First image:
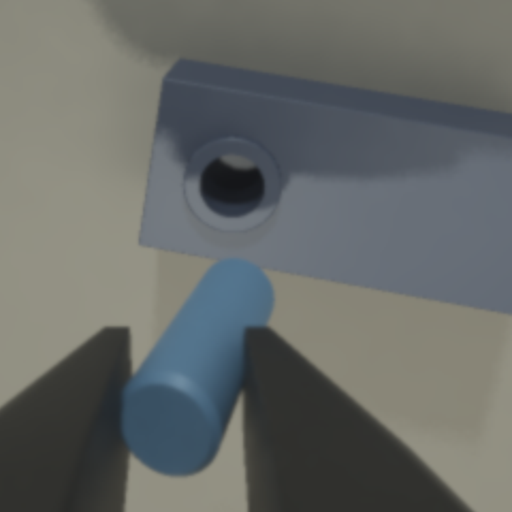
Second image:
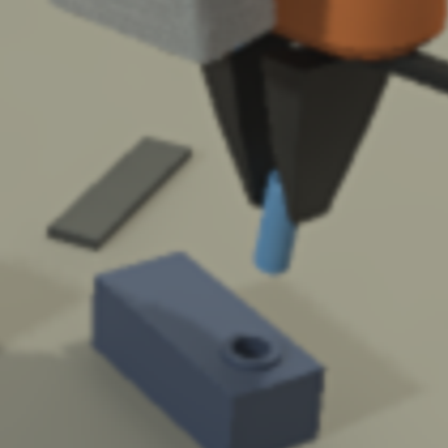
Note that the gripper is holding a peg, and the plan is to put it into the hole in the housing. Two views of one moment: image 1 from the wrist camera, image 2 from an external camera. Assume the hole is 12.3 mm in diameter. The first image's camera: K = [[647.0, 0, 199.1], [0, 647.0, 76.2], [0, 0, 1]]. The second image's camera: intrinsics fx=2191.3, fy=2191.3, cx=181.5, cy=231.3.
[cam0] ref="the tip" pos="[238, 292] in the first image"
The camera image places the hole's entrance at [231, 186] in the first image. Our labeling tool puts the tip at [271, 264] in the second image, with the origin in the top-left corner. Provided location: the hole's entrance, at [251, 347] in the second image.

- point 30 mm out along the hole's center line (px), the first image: [223, 257]
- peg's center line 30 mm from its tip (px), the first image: [175, 410]
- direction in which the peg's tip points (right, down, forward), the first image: [0.28, -0.09, 0.96]
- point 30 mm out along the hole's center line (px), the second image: [259, 262]
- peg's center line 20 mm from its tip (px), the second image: [281, 213]
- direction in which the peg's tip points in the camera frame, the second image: [-0.13, 0.75, 0.64]
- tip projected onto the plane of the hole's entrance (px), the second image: [264, 336]
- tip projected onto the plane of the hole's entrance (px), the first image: [242, 224]
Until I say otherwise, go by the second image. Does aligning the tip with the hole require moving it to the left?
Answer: yes
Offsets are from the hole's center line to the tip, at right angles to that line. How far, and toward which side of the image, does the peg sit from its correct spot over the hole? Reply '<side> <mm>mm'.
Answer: right 3.6mm
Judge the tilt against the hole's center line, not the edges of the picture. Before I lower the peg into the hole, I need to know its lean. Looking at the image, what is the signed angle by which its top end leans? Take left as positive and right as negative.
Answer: -5°
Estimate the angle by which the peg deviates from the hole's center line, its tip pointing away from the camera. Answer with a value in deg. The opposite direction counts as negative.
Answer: +10
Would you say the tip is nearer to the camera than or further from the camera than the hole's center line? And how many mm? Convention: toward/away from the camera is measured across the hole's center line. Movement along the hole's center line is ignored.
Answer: further, 6.9 mm
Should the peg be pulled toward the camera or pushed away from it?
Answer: pulled
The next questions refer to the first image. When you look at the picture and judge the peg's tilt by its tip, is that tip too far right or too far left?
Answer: The tip is too far right.
